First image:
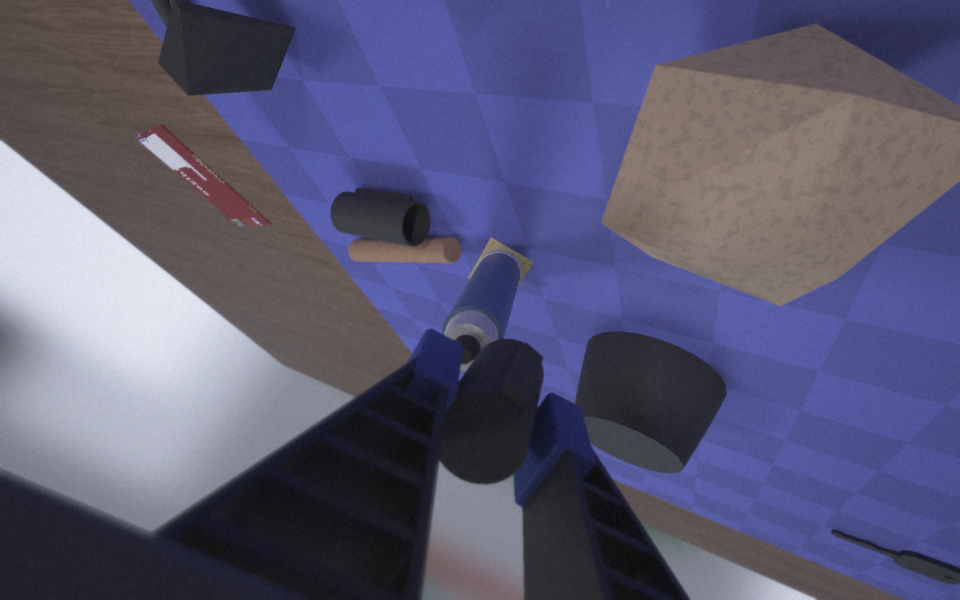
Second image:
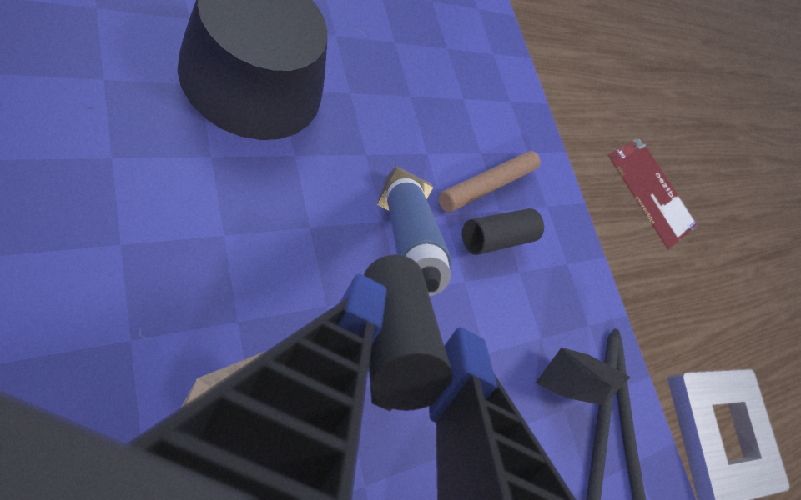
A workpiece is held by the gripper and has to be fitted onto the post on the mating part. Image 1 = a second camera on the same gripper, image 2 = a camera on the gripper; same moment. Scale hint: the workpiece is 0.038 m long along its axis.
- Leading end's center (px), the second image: (393, 279)
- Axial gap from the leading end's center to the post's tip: 1.3 mm

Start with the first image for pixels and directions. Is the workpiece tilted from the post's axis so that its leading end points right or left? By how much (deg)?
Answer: Right, 4.4 degrees

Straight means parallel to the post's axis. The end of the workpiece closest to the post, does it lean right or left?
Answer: It leans right.
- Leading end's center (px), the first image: (508, 372)

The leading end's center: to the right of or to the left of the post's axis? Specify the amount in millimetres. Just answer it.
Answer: Right, 11.8 mm

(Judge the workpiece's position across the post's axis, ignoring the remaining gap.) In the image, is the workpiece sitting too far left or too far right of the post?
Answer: Right
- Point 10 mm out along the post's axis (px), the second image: (437, 303)
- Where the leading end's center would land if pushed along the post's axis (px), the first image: (508, 370)
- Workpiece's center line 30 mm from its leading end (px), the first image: (487, 420)
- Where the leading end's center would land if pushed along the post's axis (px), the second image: (392, 277)
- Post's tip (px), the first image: (462, 356)
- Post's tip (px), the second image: (431, 285)

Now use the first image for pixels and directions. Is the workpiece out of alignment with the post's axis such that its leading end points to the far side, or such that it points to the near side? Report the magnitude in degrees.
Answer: Far side, 6.3 degrees

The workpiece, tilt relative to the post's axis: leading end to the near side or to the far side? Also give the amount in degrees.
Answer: Far side, 6.3 degrees
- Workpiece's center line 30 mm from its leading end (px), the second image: (407, 355)
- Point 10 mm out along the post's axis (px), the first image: (455, 373)

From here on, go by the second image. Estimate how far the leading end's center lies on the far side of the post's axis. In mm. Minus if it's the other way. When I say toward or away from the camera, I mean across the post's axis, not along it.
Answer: -5.3

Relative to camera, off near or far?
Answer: Near
